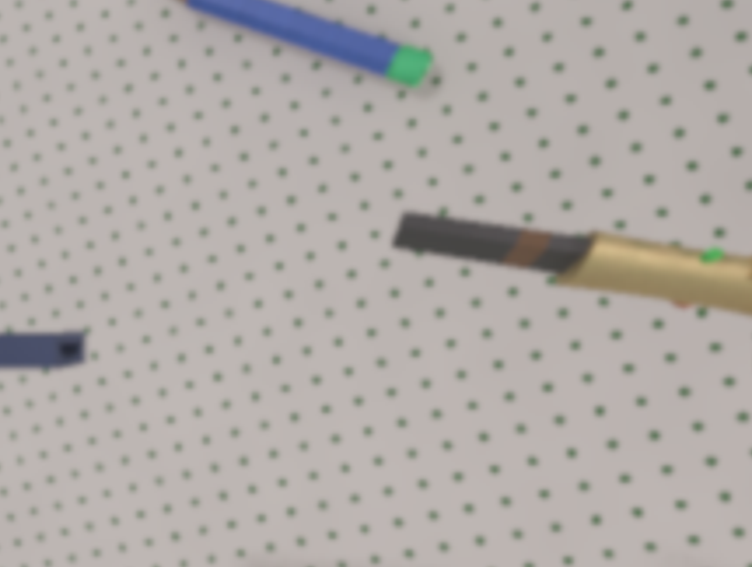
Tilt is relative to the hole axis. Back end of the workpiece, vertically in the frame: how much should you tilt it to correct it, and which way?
14°, up

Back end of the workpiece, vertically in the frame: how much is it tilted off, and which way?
14°, down

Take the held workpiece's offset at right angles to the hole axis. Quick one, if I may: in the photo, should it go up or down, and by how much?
Down, 15.3 mm
